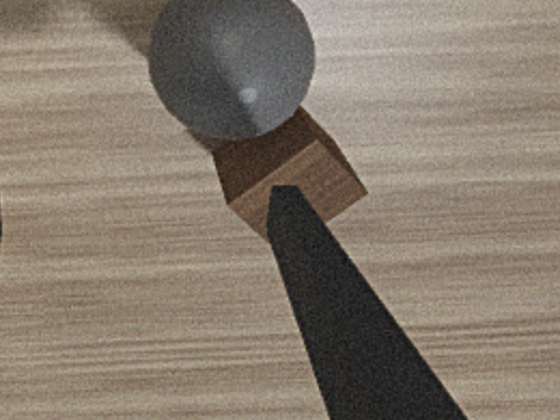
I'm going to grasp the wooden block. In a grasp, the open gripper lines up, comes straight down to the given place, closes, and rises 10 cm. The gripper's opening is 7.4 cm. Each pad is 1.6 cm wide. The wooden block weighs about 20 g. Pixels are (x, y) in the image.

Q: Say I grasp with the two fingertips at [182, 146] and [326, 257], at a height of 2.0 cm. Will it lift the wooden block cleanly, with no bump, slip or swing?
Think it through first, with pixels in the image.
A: Way in: clear.
The fingers overlap it by 1.1 cm from their tips.
Width at the pads: 2.9 cm
Once gripped, the pads press on it head-on.
Weight: about 20 g
Center of mass: [284, 171], 1.4 cm horizontally from the middle of where it's gripped
The pads can hold that.
Answer: Yes.
